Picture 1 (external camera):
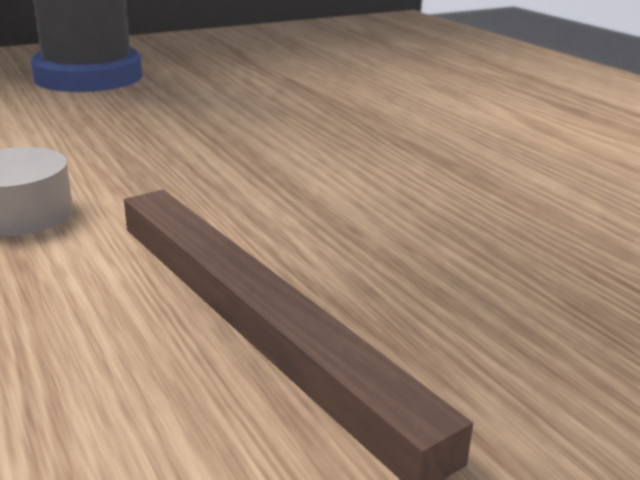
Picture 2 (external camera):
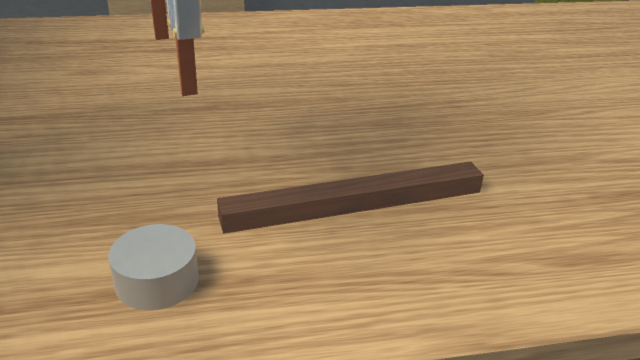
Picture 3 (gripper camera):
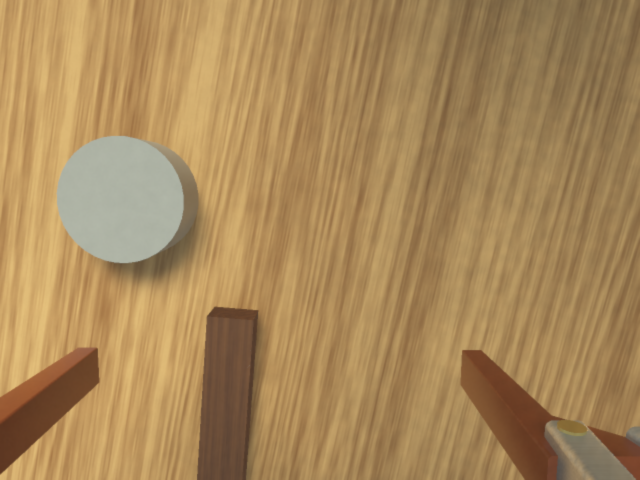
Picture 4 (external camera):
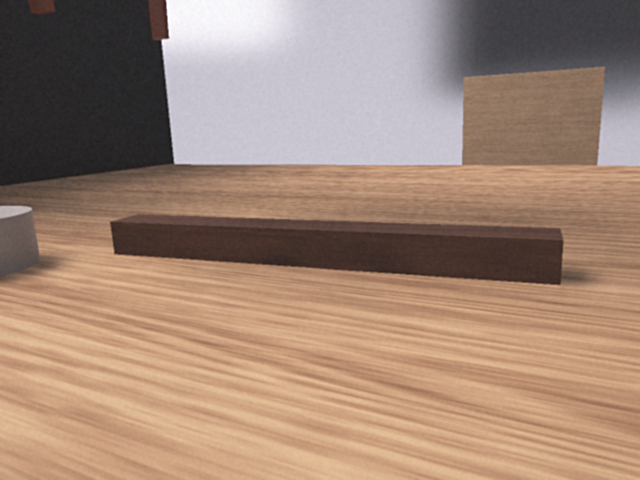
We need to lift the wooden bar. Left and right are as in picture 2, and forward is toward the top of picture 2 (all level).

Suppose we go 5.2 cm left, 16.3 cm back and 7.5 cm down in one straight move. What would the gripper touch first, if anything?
Nothing
